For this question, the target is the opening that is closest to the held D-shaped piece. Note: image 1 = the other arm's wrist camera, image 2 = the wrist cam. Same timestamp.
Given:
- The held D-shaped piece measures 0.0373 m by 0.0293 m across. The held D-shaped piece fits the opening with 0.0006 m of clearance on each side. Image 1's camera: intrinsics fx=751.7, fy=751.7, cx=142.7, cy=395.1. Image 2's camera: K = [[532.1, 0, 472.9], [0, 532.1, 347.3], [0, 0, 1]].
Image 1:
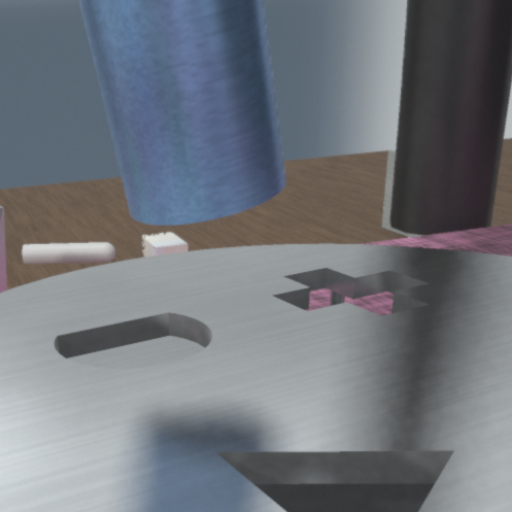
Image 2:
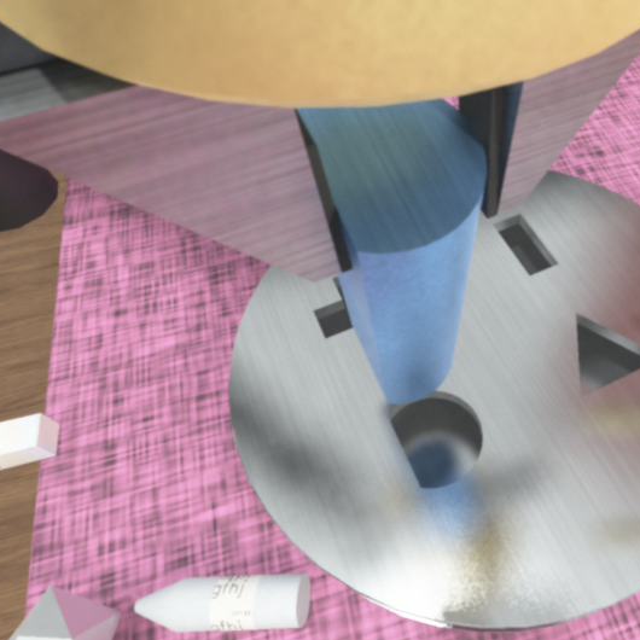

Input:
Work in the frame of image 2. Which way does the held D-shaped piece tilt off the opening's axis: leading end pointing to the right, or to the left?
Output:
Left

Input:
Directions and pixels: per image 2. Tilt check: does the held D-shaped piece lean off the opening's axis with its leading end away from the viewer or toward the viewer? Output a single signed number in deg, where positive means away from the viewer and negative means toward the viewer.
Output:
11

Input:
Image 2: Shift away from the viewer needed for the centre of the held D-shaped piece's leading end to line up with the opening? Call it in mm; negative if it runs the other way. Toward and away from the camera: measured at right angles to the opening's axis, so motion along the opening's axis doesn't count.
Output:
-21

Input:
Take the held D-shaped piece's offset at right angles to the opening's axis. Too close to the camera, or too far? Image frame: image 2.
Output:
Too far.
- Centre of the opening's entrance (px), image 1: x=133, y=337
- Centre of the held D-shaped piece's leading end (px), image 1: x=206, y=195
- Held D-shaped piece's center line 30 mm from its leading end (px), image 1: x=182, y=60
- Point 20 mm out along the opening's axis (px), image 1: x=128, y=256
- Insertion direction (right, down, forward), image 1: [0.05, 0.90, 0.43]
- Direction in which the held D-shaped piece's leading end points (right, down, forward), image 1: [0.22, 0.84, 0.50]
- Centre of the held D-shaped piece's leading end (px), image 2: x=398, y=350
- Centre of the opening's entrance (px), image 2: x=431, y=437
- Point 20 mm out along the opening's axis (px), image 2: x=427, y=415
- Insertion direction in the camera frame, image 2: [-0.01, 0.51, 0.86]
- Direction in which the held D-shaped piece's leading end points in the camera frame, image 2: [-0.10, 0.36, 0.93]
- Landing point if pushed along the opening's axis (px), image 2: x=408, y=391
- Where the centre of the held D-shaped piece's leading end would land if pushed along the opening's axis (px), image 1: x=208, y=320
